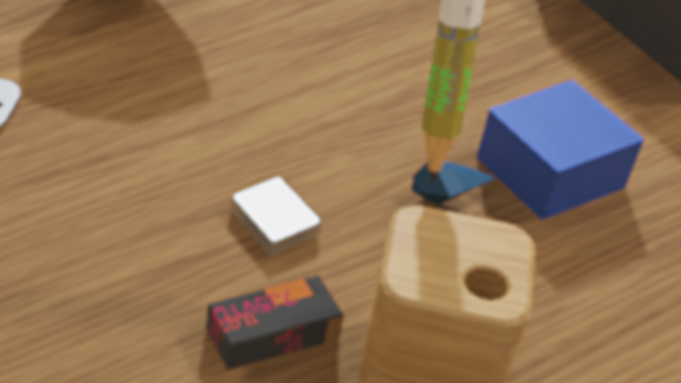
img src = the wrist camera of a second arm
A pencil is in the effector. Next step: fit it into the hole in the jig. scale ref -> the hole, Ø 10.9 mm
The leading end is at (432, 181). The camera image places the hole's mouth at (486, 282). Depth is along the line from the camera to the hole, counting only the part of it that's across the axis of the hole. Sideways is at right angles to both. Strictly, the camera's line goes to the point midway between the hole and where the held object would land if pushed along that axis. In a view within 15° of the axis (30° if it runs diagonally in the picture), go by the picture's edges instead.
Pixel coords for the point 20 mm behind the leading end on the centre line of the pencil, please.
(443, 114)

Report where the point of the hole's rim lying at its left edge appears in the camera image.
(464, 276)

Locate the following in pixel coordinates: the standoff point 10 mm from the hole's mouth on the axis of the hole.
(494, 255)

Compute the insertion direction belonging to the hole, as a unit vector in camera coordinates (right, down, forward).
[0.04, 0.75, 0.66]

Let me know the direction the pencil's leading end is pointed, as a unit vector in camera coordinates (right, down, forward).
[-0.02, 0.91, 0.42]

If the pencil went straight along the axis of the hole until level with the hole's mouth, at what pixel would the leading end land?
(432, 182)

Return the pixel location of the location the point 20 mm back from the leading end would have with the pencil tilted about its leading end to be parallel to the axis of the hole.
(445, 127)

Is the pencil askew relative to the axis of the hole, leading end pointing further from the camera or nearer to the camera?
Nearer

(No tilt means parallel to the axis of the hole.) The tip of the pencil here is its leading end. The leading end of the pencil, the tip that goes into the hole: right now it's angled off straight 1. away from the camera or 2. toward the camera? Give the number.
2

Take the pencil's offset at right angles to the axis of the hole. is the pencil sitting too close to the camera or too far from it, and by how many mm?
too far from the camera, 31.1 mm

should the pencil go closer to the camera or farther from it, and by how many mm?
closer to the camera, 31.1 mm

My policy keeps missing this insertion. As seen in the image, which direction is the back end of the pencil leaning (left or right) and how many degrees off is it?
Left, 4 degrees

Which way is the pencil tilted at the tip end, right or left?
Right

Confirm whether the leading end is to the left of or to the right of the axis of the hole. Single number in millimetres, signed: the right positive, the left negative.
-19.5

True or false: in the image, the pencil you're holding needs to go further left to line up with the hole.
False
